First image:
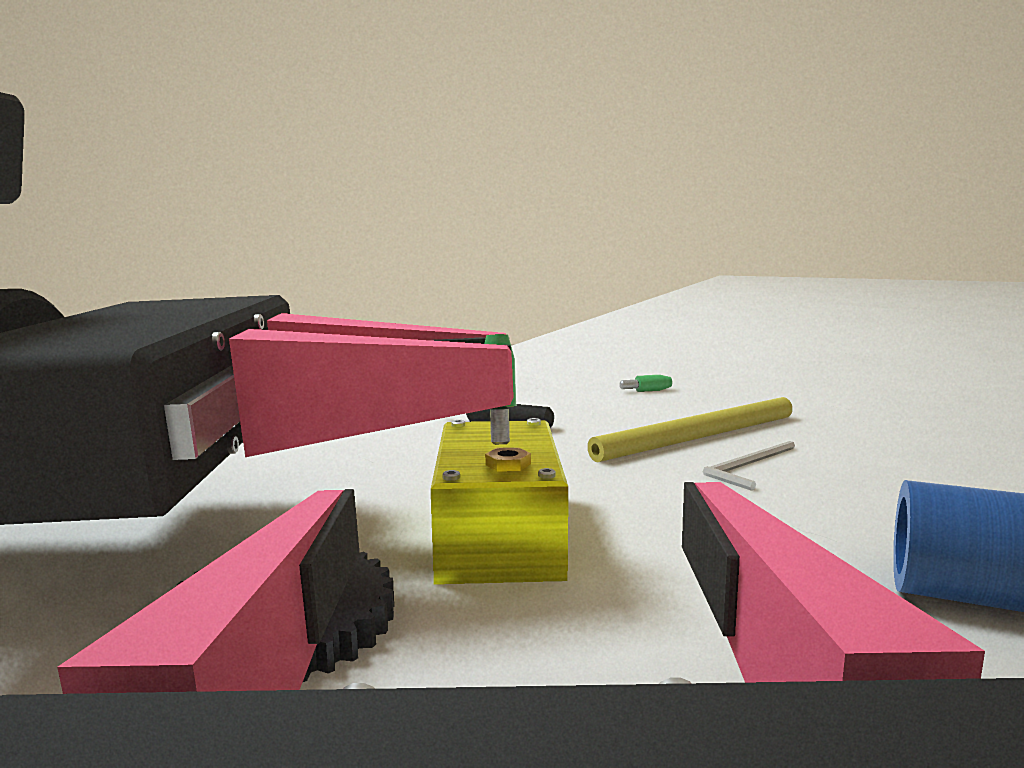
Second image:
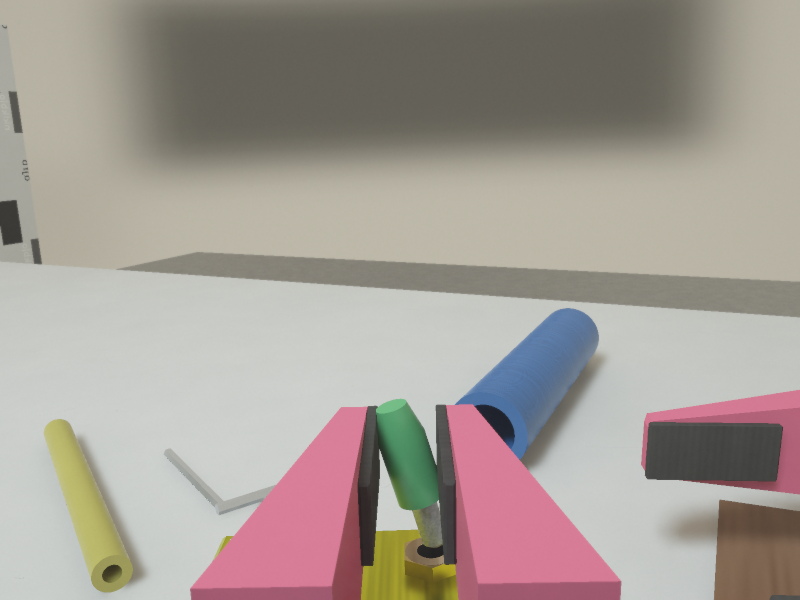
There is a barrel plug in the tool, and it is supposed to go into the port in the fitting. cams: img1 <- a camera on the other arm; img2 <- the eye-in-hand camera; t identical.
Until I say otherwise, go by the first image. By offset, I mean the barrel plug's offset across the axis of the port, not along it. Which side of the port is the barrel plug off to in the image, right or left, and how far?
Left, 2.2 mm

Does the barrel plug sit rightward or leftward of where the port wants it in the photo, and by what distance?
Leftward, 2.2 mm

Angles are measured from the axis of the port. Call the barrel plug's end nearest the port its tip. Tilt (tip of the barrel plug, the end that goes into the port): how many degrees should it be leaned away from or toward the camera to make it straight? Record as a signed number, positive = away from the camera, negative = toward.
15°

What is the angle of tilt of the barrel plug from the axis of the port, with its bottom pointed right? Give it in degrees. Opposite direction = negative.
+1

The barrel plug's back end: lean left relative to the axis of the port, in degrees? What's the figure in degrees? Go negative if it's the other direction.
+1

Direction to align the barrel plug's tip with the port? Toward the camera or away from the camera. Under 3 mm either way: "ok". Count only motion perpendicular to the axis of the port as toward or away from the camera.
ok

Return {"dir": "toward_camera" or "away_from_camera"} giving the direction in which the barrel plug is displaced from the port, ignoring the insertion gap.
{"dir": "toward_camera"}

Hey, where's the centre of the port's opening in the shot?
(508, 453)

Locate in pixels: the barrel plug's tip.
(500, 444)

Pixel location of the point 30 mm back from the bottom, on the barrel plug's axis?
(497, 341)

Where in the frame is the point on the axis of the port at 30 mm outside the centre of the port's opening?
(507, 352)

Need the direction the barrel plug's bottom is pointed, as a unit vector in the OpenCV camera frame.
[0.03, 1.00, -0.04]

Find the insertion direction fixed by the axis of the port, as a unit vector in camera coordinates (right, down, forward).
[0.01, 0.98, 0.22]

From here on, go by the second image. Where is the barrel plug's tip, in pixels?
(436, 542)

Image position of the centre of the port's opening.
(431, 550)

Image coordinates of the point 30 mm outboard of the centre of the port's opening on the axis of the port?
(426, 418)

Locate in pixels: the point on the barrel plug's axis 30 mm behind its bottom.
(393, 414)

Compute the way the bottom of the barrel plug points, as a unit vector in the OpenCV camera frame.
[0.30, 0.93, 0.22]

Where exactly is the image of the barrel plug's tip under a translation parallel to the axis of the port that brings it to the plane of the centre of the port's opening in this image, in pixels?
(436, 555)

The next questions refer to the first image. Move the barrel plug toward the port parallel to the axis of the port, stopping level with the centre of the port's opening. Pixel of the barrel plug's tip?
(500, 454)

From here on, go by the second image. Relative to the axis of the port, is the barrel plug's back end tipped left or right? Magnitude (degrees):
left, 15 degrees
